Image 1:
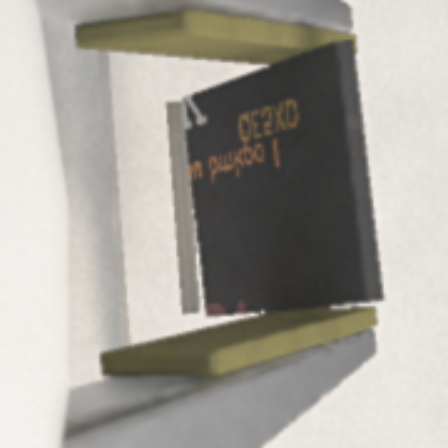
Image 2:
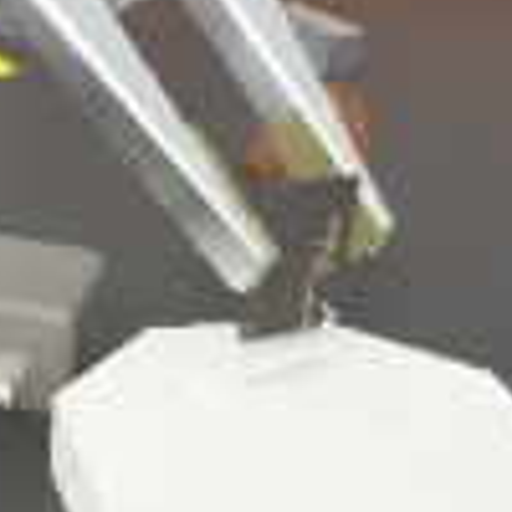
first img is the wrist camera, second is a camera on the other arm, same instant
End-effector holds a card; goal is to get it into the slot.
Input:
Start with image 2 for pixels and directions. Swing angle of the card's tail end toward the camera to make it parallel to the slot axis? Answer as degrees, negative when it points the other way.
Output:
3

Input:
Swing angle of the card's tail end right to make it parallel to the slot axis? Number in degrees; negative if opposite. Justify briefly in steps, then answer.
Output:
Leading end at (285, 332)
30 mm back along its center line: (311, 189)
If it were straight, that would be at (303, 191)
The difference has a component of 8.4 px right
At about 5.36 px/mm, that's 8.4 / 5.36 = 1.6 mm
Its tail end leans asin(1.6 / 30) = 3° that way, so its leading end points left
=> -3

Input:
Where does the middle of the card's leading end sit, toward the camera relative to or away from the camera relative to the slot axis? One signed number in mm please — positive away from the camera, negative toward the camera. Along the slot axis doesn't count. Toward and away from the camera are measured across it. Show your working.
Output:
Image 2: leading end at (285, 332), slot at (287, 371)
Image 1: leading end at (201, 206), slot at (183, 207)
Let g be the gap along the axis, d the offset away from image 2's camera, and s the offset to the right in image 2
s ≈ -1.3 mm
In image 2 it looks 7.5 mm out along the axis: 0.89 g + 0.46 d = 7.5
In image 1 it looks 1.9 mm out along the axis: 0.45 g - 0.64 d + 0.63 s = 1.9
Solving: g = 7.8 mm, d = 1.2 mm
=> 1.2
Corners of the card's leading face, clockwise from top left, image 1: (180, 98), (197, 97), (222, 315), (204, 318)
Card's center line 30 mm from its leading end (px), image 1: (349, 173)
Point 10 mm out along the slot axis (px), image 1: (225, 204)
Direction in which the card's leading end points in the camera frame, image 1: [-0.56, 0.11, 0.82]
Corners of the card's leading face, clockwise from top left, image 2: (236, 339), (325, 322), (333, 326), (243, 344)
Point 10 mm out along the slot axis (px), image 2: (293, 326)
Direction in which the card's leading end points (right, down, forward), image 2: [-0.11, 0.94, 0.34]
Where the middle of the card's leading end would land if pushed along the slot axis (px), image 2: (281, 368)
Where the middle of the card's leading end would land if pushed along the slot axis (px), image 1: (169, 208)
